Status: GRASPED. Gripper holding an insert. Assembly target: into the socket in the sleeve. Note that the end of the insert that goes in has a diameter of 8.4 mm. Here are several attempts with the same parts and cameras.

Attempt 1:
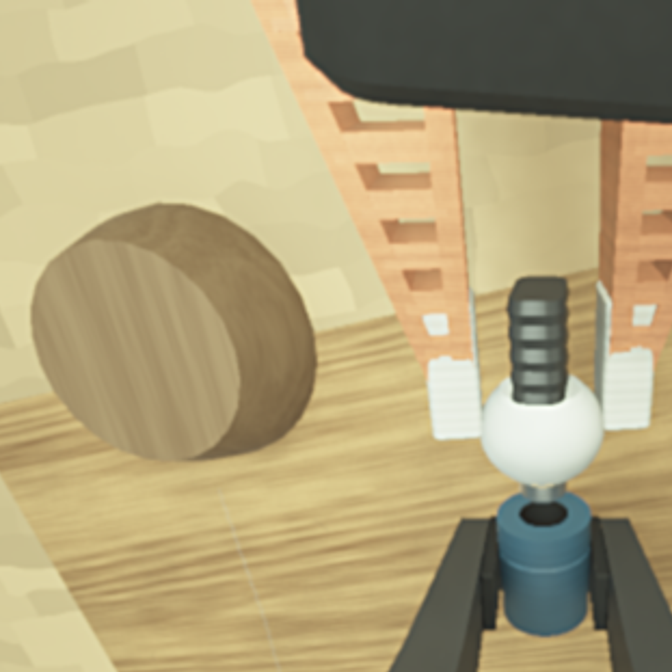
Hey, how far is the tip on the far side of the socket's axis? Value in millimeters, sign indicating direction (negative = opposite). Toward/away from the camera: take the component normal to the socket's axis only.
0.0
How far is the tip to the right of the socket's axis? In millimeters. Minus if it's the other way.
0.0
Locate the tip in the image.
[543, 490]
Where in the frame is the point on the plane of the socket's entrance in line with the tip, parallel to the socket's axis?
[543, 513]

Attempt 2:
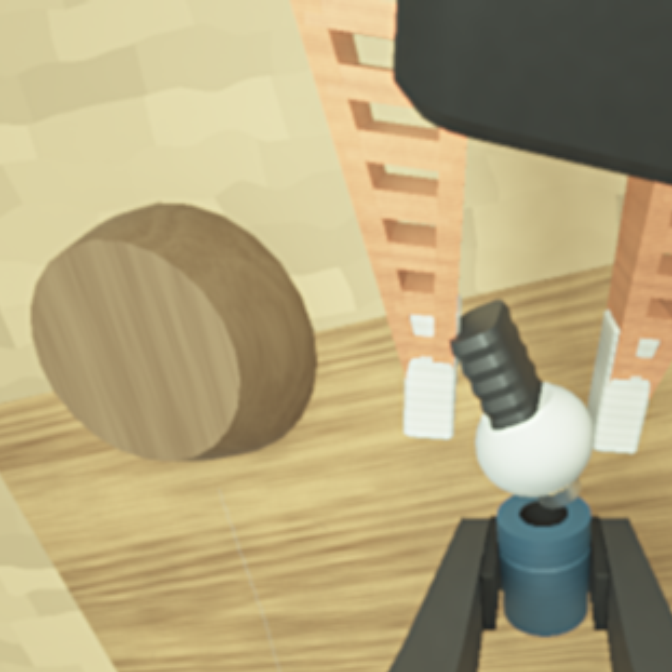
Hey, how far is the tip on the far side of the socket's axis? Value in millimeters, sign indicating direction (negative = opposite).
3.1
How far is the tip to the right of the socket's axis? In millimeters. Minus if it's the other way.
3.3
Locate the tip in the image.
[561, 494]
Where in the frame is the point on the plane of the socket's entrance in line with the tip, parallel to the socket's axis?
[561, 503]

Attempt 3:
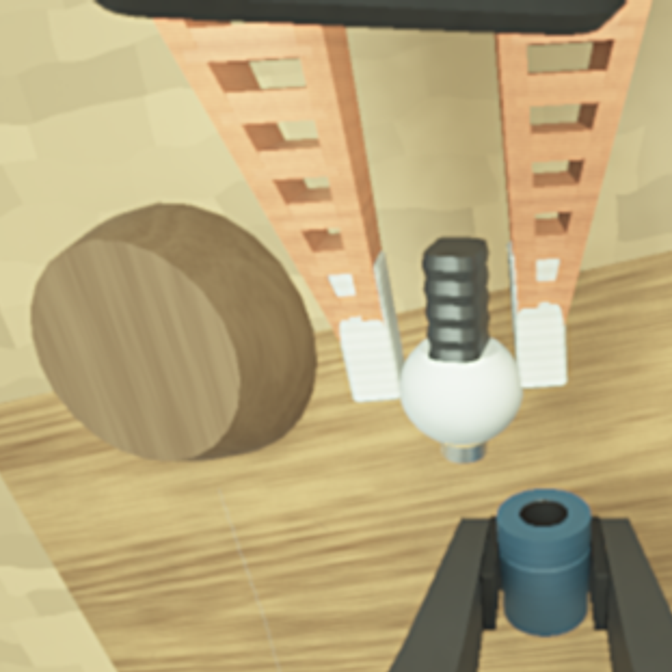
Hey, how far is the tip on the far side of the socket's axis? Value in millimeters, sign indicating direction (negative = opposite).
6.9
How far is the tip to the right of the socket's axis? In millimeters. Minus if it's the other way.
-13.8
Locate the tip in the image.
[464, 452]
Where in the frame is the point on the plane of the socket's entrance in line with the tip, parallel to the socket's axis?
[469, 497]

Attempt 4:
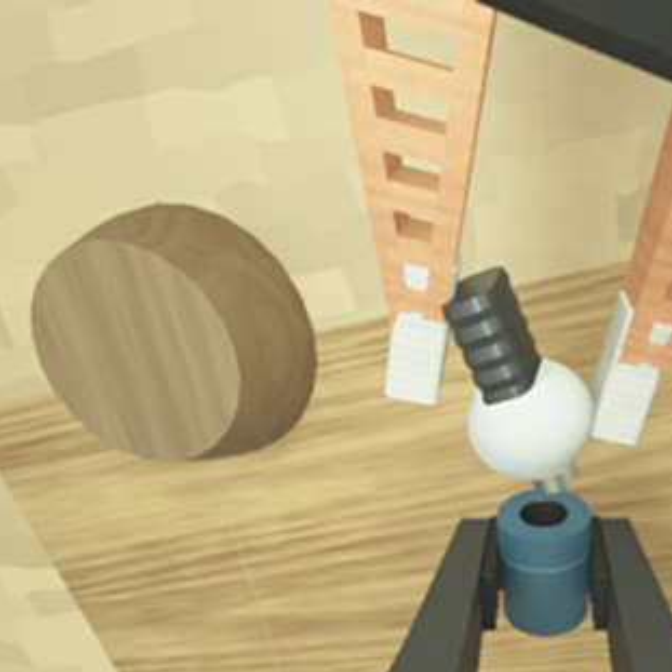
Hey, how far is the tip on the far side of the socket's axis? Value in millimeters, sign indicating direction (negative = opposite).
-1.6
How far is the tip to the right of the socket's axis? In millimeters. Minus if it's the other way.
2.5
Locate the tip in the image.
[556, 479]
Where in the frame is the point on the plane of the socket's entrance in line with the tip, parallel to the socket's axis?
[557, 517]

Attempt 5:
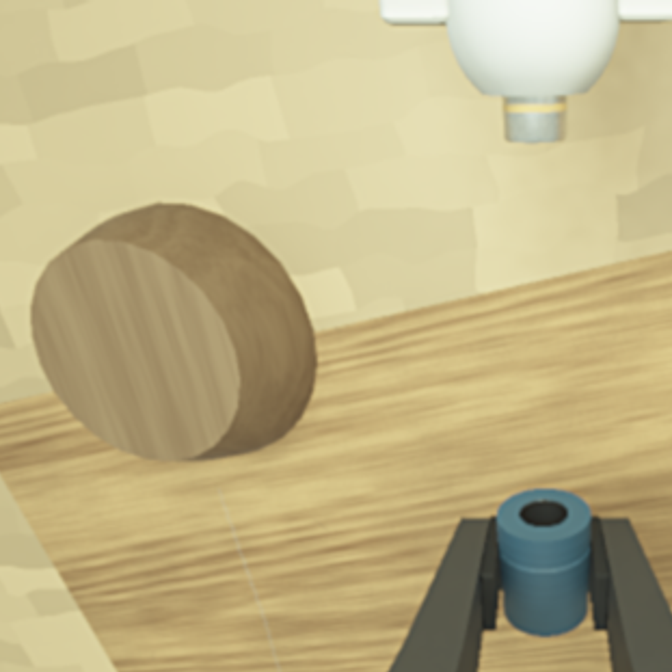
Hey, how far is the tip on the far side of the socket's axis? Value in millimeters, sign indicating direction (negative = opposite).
0.0
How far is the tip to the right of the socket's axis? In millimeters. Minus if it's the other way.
0.0
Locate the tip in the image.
[535, 139]
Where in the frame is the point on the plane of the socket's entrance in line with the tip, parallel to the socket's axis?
[543, 513]

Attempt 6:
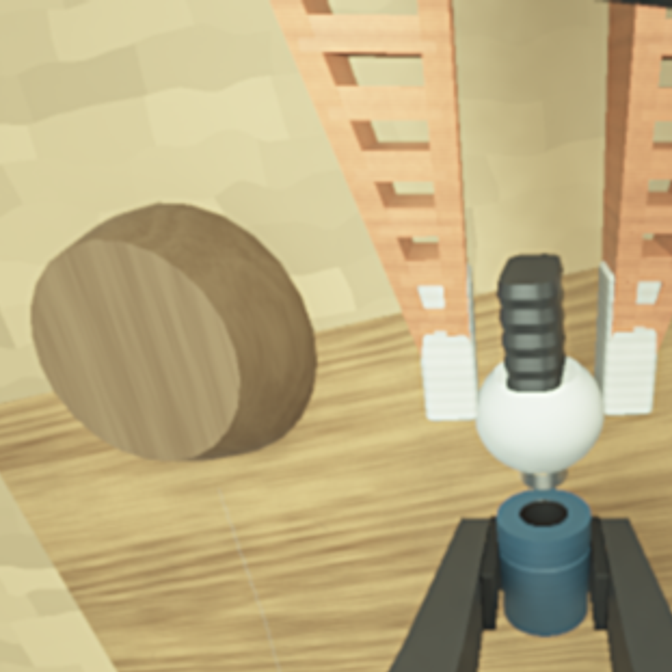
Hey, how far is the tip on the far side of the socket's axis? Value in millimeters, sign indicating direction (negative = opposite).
-1.6
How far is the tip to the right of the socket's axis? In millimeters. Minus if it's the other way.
0.2
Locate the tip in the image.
[543, 476]
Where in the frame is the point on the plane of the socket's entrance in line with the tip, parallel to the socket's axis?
[544, 518]

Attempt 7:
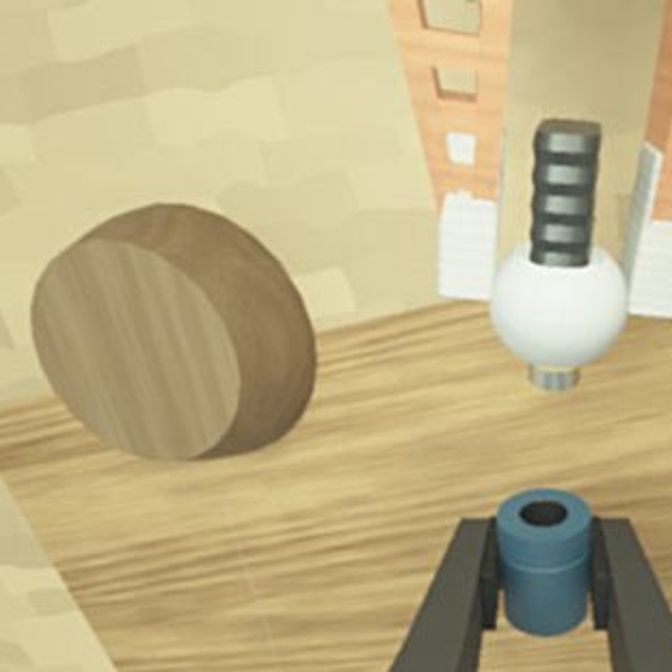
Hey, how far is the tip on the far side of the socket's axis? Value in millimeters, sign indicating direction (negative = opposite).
0.2
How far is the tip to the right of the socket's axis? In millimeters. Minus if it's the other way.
2.1
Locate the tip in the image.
[553, 379]
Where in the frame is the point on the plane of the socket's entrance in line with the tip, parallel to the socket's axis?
[554, 512]

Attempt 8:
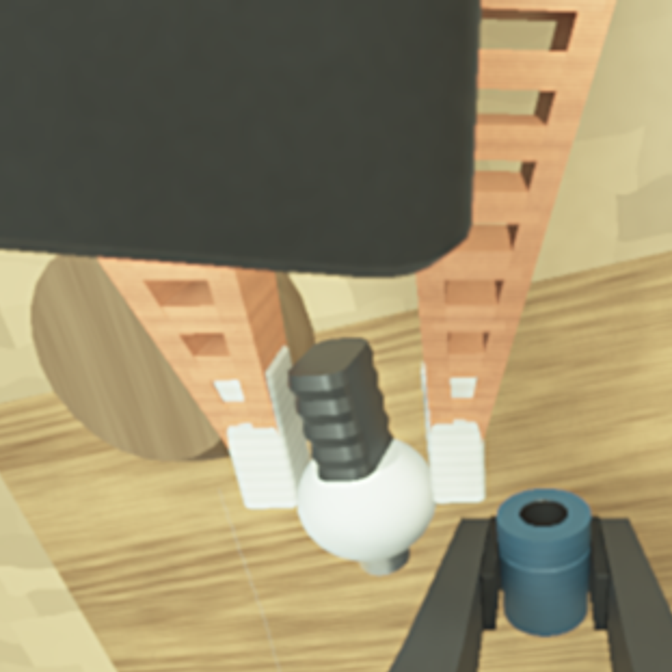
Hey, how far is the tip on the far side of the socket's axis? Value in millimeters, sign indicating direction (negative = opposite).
-9.7
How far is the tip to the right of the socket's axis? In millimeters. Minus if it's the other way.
-28.1
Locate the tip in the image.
[386, 559]
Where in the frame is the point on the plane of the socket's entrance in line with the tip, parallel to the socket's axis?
[386, 561]
